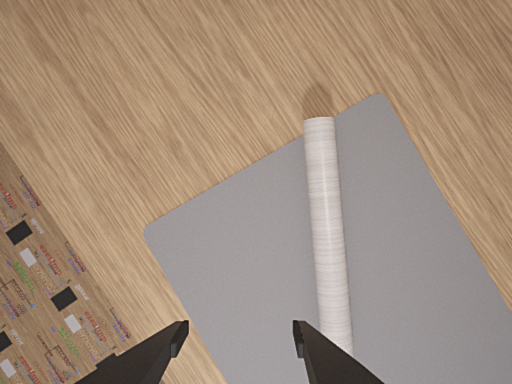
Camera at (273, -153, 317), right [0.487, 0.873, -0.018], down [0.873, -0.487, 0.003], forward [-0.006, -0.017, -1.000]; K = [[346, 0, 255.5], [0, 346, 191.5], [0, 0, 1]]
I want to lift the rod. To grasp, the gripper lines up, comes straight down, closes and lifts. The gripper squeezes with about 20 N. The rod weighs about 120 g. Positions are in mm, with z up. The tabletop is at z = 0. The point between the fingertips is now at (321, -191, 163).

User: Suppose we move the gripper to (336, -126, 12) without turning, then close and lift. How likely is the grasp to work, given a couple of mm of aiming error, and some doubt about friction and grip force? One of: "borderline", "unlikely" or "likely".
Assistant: likely
